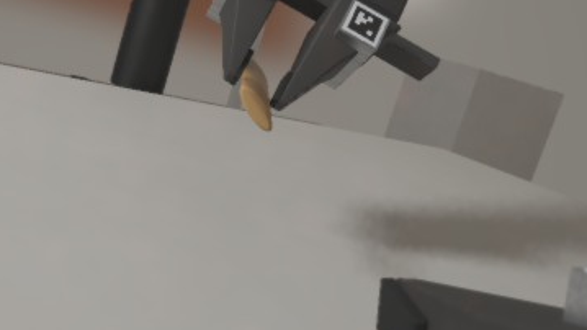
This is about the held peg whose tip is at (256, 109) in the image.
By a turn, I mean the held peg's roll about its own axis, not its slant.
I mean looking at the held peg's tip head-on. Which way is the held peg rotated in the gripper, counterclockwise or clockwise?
clockwise
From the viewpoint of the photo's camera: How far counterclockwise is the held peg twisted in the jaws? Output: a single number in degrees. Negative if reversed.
-27.4
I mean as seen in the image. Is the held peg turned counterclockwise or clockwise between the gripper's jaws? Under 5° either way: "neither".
clockwise
